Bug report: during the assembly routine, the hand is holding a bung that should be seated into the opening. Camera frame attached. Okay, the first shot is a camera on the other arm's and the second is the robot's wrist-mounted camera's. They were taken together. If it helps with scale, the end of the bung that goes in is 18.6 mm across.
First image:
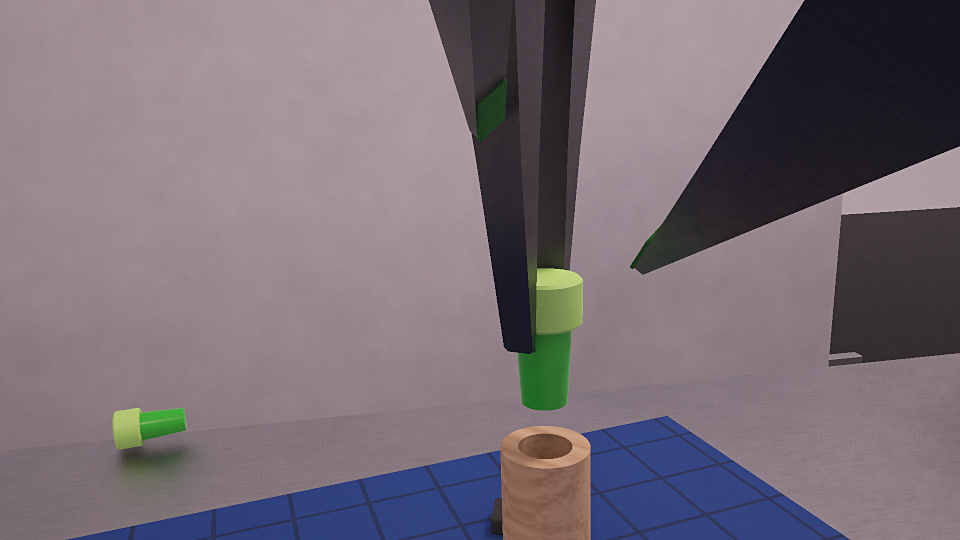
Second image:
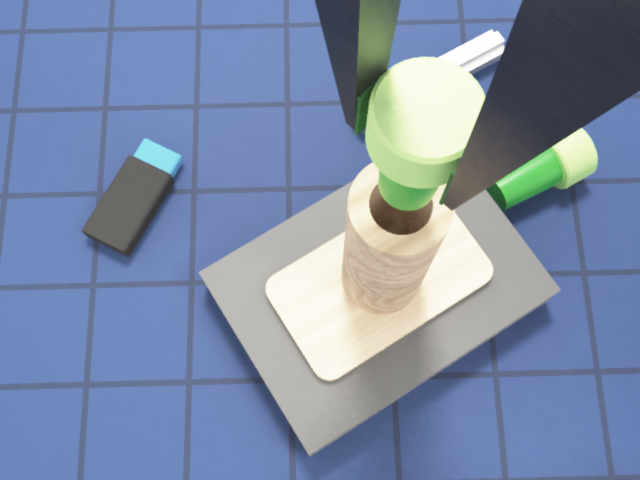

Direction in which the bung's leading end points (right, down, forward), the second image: [0.00, 0.30, 0.95]
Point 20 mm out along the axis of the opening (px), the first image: [544, 392]
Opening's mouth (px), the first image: [545, 445]
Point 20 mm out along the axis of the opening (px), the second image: [408, 178]
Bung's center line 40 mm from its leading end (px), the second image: [426, 115]
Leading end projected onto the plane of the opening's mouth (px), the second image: [401, 204]
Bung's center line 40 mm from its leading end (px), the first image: [542, 288]
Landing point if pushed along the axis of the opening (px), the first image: [544, 445]
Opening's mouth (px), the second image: [401, 204]
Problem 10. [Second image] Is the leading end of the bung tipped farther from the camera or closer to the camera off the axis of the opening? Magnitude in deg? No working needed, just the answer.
0°
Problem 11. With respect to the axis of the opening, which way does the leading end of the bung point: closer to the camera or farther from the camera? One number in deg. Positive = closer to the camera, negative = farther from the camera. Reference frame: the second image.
0
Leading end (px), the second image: [407, 183]
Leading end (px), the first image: [544, 400]
